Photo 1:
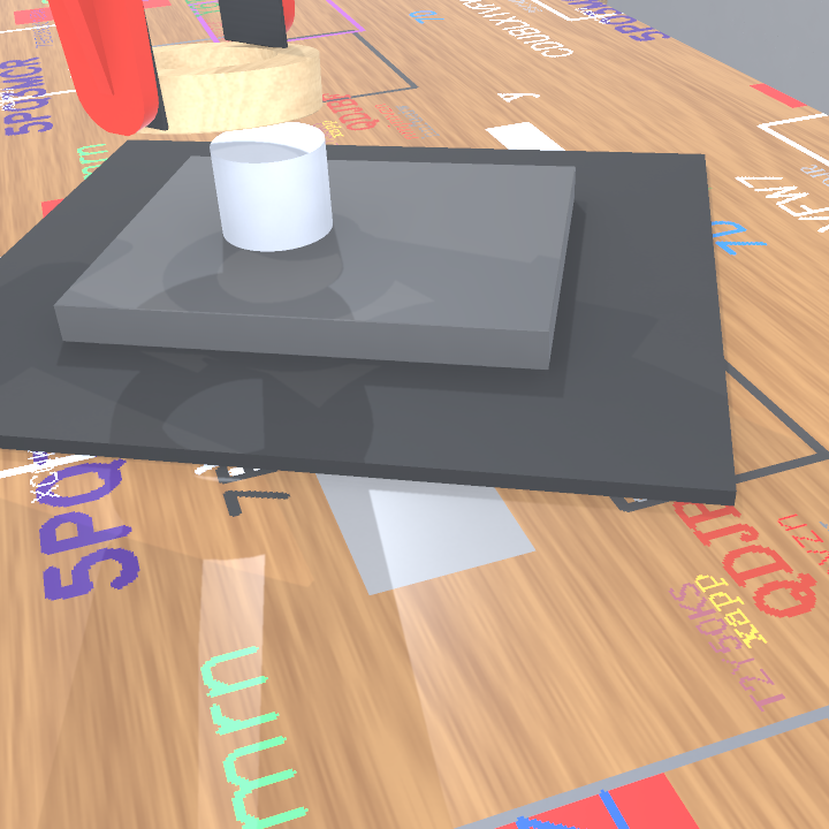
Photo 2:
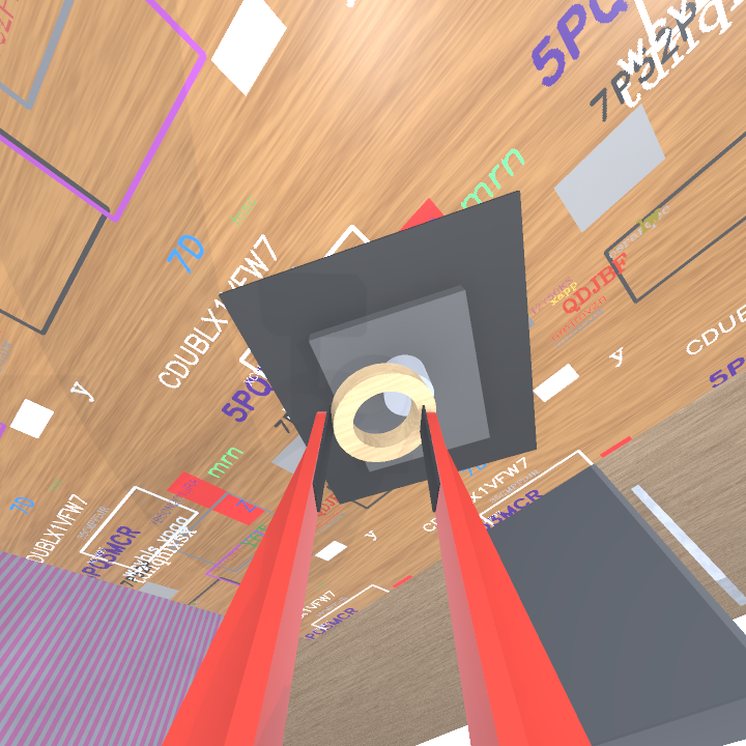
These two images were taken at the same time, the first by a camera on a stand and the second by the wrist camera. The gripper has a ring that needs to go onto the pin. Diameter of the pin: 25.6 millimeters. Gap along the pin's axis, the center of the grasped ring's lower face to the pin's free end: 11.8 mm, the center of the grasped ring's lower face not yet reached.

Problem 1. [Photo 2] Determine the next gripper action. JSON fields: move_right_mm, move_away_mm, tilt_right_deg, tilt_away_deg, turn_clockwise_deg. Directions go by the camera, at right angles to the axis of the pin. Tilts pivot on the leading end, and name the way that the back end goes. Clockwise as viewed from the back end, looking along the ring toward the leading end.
{"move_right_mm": 14.9, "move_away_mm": 5.5, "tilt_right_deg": -8, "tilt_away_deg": 2, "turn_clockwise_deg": 0}
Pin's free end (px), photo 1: (267, 141)
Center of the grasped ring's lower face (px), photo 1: (209, 110)
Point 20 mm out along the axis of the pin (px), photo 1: (256, 50)
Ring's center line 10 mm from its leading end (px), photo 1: (203, 60)
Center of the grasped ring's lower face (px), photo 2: (380, 407)
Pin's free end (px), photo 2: (409, 395)
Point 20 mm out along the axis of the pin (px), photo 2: (416, 420)
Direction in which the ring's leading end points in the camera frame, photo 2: [-0.22, -0.45, 0.86]
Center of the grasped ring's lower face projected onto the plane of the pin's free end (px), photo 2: (378, 393)
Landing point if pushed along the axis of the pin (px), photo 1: (217, 165)
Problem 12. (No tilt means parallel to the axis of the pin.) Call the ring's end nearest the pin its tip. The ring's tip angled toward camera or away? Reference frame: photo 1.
toward
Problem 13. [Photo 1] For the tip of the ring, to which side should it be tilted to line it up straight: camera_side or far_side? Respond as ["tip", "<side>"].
["tip", "far_side"]
